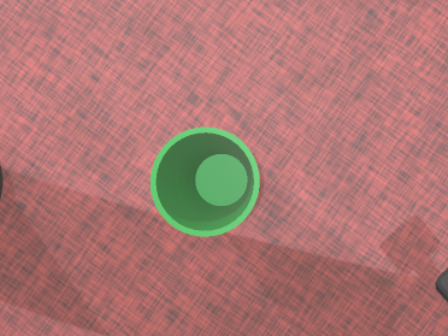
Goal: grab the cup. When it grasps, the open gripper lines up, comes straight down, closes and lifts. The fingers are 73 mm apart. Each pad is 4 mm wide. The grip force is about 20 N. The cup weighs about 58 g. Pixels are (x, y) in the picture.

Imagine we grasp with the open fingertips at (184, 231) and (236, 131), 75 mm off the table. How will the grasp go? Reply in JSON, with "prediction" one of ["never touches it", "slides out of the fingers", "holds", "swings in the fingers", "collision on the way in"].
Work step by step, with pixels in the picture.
Way in: clear.
The fingers overlap it by 22 mm from their tips.
Width at the pads: 66 mm
Once gripped, the pads press on it about 5° from head-on.
Weight: about 58 g
Center of mass: (214, 180), 1 mm horizontally from the middle of where it's gripped
The pads can hold that.
Answer: {"prediction": "holds"}
